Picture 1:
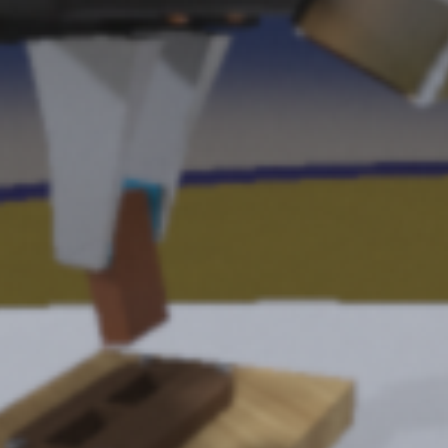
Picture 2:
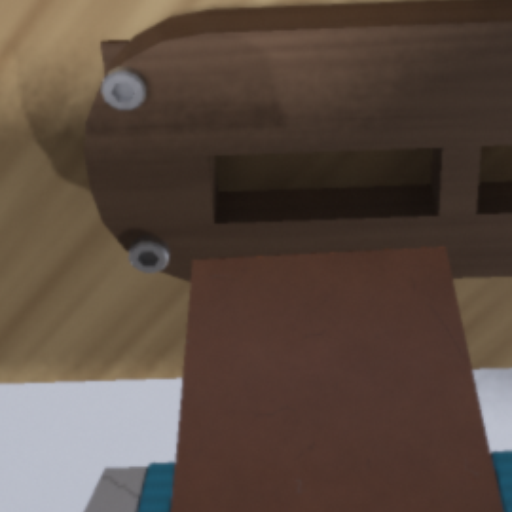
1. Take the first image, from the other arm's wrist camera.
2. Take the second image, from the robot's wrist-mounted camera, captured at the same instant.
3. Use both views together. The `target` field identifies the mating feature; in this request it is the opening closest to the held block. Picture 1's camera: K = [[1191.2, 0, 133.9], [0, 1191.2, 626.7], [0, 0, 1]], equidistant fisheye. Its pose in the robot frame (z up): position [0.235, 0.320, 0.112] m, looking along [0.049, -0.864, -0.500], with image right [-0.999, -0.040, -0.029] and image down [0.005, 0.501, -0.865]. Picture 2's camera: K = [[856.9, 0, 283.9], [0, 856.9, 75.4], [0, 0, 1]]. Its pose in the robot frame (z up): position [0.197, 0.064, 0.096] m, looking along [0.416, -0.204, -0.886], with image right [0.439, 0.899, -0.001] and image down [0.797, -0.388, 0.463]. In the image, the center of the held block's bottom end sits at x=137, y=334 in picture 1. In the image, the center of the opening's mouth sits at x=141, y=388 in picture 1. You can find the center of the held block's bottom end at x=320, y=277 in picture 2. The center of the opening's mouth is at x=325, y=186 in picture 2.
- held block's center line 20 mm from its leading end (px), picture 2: x=333, y=484
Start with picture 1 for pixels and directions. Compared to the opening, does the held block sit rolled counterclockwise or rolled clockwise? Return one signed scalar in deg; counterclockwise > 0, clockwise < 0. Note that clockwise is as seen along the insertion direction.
1
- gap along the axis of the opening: 13.3 mm
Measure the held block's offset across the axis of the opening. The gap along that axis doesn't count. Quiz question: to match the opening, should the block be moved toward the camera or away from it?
Toward it
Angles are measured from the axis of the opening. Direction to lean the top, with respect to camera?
Toward the camera.
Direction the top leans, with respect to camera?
Away from the camera.
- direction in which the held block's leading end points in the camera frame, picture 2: [-0.02, -0.61, 0.79]
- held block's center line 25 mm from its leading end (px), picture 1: x=117, y=233
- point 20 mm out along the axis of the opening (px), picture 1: x=139, y=308
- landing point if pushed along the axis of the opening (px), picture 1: x=139, y=386
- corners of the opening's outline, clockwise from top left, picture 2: x=207, y=156, x=442, y=147, x=439, y=215, x=214, y=223
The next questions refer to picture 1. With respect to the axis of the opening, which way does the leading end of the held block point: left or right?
right
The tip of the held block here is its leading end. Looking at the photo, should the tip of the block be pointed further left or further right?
It should be pointed further left.
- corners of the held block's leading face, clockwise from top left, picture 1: x=102, y=348, x=143, y=322, x=170, y=320, x=130, y=346
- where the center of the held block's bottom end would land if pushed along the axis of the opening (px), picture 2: x=315, y=195
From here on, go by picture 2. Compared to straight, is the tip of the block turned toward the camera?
Yes
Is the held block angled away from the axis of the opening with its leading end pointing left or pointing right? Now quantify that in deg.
0°
